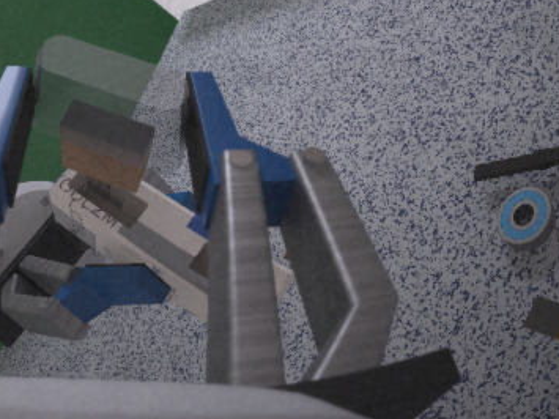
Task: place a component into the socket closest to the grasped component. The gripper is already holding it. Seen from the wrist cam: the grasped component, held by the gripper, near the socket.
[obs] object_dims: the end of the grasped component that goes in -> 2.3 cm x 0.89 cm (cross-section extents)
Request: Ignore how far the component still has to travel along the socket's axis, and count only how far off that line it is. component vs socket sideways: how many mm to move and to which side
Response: 1.2 mm, right
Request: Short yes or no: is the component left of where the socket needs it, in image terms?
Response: Yes
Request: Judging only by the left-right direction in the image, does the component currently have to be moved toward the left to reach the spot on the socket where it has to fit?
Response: No
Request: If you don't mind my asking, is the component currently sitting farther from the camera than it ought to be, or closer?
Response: farther
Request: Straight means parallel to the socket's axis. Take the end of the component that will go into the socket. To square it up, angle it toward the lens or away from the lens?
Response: Away from the lens
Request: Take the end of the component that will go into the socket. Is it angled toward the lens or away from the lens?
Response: Toward the lens
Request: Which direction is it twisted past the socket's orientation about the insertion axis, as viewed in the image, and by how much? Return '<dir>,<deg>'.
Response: counterclockwise,15
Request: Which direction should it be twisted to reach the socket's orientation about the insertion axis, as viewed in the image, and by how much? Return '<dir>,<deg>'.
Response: clockwise,15
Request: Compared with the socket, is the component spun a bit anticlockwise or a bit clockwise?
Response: anticlockwise
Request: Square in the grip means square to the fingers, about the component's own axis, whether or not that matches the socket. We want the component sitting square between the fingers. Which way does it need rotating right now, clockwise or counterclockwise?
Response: It needs rotating counterclockwise, by 20°.
